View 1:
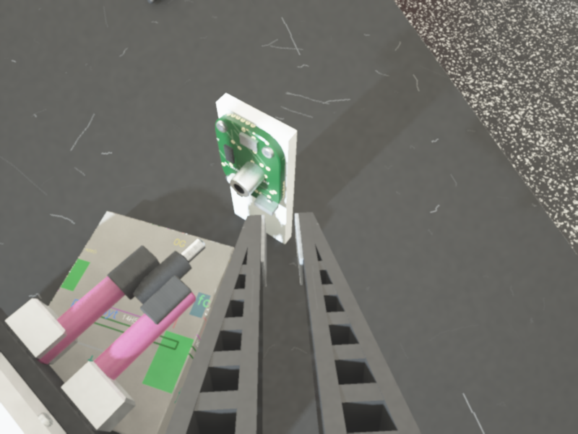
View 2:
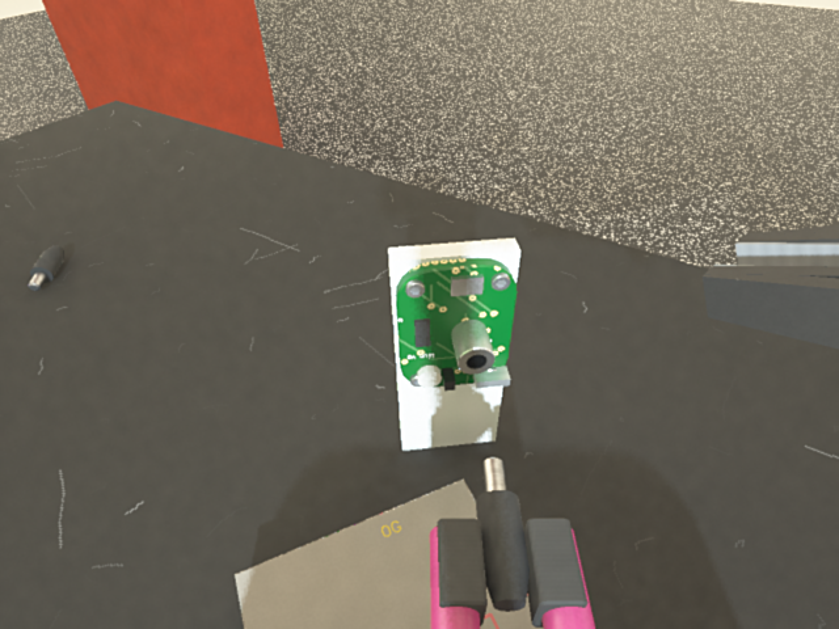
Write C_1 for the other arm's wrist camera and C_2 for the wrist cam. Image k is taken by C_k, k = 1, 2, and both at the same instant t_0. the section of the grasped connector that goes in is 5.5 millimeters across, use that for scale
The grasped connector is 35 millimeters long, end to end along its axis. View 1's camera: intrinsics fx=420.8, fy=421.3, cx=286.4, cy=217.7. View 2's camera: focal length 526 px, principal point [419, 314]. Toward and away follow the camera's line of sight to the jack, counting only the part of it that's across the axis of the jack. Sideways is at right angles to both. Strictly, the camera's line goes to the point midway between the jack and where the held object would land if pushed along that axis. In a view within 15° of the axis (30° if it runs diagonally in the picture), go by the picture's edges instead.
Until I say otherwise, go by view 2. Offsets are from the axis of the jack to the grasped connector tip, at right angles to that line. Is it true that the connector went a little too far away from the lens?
Yes
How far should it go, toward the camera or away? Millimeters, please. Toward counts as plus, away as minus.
+9.3 mm
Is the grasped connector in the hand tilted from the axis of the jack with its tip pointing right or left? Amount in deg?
right, 6°
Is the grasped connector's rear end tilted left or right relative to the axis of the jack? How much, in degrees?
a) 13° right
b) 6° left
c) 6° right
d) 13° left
b
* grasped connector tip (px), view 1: [202, 242]
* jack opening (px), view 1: [239, 188]
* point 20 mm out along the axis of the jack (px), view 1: [209, 221]
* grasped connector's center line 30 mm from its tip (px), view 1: [147, 292]
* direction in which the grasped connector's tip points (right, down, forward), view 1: [0.65, -0.65, 0.39]
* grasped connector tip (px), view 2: [492, 461]
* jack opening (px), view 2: [476, 361]
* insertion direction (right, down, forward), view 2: [-0.11, -0.66, 0.75]
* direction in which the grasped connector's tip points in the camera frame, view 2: [0.00, -0.66, 0.75]
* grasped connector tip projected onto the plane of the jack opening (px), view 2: [473, 384]
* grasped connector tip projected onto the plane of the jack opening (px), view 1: [239, 200]
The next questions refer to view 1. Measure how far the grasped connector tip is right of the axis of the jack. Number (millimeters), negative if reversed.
+3.7
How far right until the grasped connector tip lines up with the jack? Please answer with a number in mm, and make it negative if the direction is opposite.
-3.7
